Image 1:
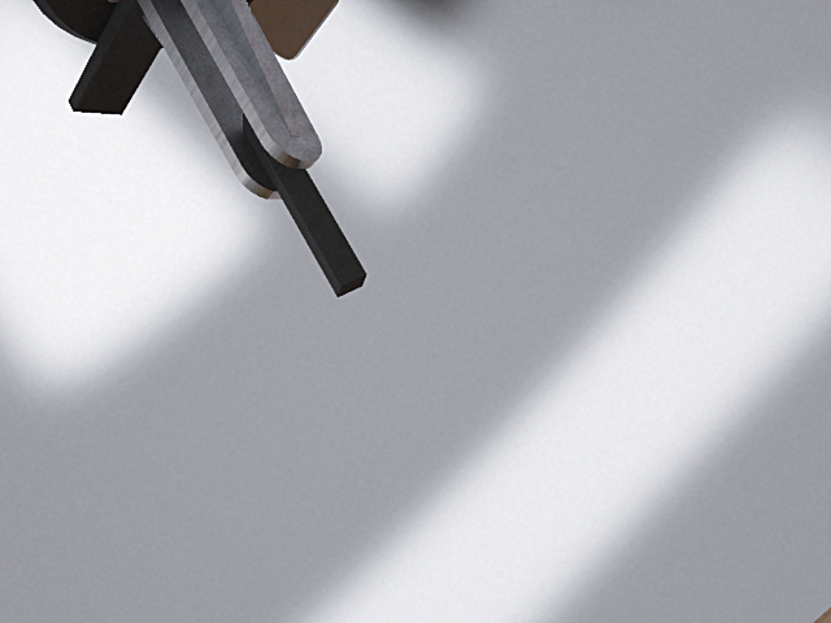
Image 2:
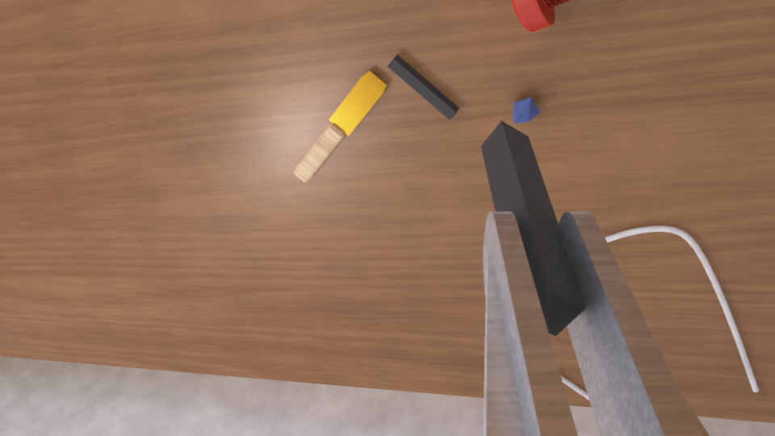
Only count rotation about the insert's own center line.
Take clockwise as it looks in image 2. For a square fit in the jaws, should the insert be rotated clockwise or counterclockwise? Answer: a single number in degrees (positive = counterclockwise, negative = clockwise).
32

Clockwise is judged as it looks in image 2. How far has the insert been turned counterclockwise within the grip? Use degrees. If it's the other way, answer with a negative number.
-32

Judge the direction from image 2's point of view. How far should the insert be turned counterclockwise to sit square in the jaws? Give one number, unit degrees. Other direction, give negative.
32
